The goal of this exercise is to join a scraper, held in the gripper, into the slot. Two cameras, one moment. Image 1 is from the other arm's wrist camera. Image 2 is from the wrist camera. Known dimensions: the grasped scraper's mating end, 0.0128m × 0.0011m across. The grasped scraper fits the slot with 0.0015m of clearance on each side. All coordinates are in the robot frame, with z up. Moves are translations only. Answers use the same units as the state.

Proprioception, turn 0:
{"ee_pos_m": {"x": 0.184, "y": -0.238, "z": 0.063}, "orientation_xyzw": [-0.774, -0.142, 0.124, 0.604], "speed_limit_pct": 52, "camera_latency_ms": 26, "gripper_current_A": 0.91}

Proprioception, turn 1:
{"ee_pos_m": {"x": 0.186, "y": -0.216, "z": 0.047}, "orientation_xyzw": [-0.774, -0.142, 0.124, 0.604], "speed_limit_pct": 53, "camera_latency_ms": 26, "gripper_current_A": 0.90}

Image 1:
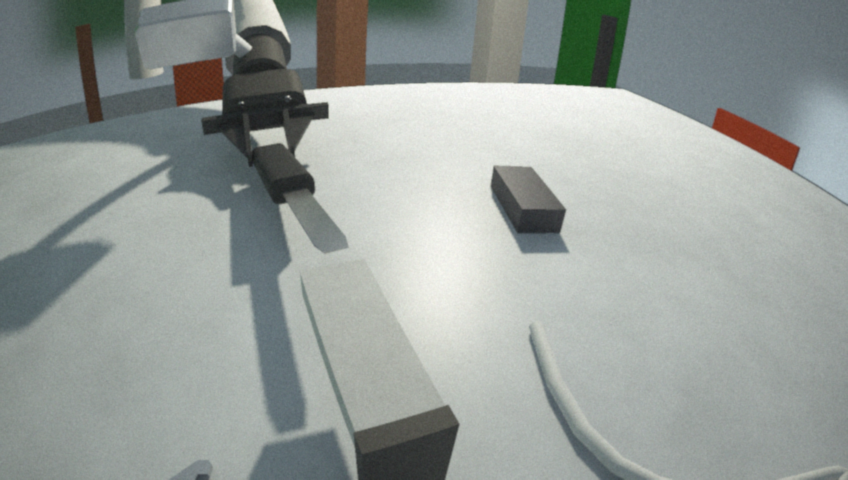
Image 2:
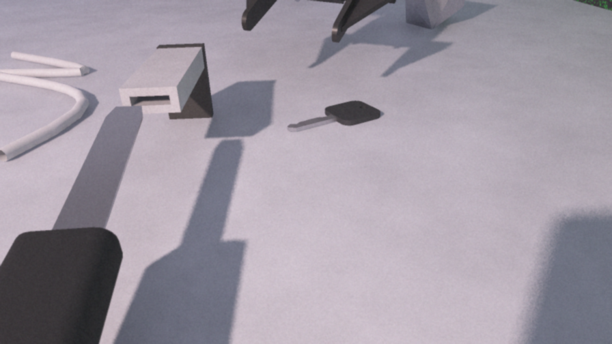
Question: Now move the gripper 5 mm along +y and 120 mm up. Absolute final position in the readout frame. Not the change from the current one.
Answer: {"x": 0.186, "y": -0.211, "z": 0.167}
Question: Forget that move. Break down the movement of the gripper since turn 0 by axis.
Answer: {"x": 0.002, "y": 0.022, "z": -0.016}
